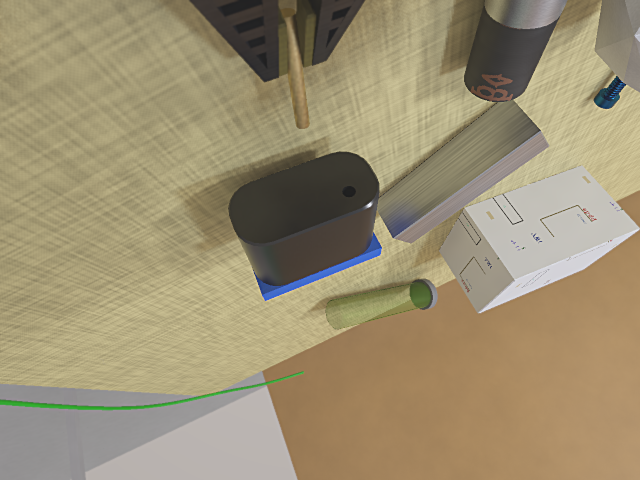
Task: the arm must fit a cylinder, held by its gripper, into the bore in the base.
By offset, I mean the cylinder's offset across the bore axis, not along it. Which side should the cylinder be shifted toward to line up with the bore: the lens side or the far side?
the lens side
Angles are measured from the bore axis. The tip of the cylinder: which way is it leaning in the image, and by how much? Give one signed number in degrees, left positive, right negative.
-2°
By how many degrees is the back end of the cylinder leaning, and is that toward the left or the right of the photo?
2°, toward the left.
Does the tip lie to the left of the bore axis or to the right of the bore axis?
Left
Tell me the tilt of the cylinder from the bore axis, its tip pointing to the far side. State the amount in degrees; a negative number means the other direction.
-5
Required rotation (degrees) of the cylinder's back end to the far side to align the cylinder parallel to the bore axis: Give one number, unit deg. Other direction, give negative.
-5
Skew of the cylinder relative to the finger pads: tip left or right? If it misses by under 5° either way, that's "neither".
neither
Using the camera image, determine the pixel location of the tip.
(302, 124)
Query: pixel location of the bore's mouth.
(349, 191)
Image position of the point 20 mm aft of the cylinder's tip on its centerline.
(293, 62)
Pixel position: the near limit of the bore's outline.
(349, 197)
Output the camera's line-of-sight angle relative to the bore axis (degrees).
34
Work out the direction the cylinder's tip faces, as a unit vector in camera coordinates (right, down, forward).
[0.09, 0.54, 0.83]
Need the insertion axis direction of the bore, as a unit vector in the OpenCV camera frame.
[0.06, 0.47, 0.88]
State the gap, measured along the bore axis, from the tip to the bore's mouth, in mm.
24.8
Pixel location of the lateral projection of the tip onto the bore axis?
(350, 141)
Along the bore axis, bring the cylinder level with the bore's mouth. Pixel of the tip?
(308, 175)
